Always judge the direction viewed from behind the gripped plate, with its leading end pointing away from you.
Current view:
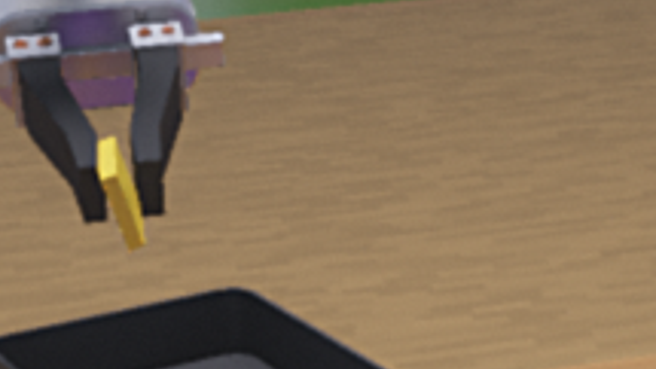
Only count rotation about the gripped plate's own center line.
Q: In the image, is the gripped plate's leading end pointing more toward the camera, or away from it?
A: toward
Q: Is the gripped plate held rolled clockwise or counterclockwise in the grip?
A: clockwise
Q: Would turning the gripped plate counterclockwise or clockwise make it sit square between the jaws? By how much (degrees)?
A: counterclockwise, 15°
